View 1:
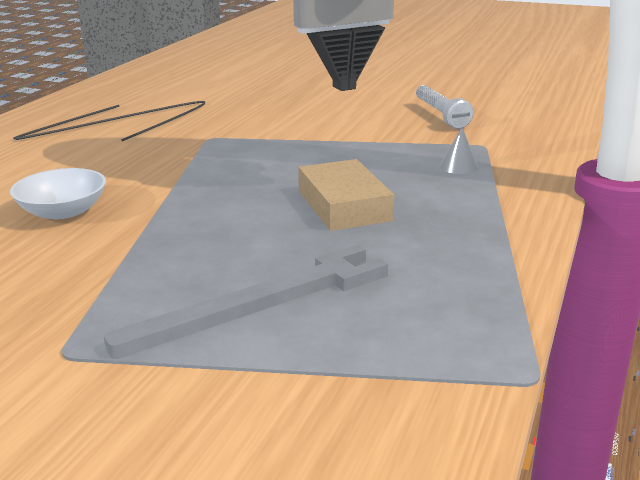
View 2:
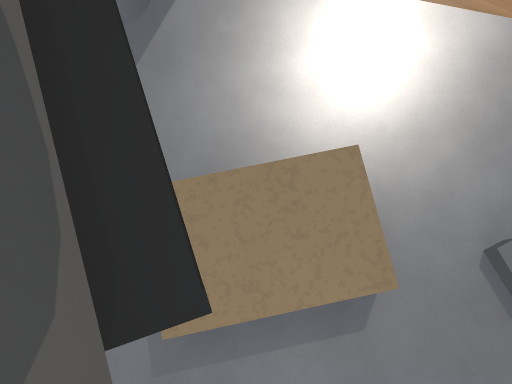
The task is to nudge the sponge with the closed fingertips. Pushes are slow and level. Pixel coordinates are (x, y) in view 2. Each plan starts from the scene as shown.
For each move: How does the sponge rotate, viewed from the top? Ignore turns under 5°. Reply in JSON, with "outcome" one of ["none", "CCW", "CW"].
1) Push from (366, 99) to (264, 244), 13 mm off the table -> {"outcome": "CW"}
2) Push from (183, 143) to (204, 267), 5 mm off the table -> {"outcome": "CCW"}
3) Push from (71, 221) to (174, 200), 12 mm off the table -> {"outcome": "CW"}
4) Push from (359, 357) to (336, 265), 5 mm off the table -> {"outcome": "CCW"}
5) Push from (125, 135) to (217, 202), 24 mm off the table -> {"outcome": "CCW"}
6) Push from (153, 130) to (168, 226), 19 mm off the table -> {"outcome": "CCW"}
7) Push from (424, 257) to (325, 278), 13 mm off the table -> {"outcome": "CW"}
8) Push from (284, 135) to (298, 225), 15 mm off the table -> {"outcome": "CW"}
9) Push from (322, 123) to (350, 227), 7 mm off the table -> {"outcome": "CW"}
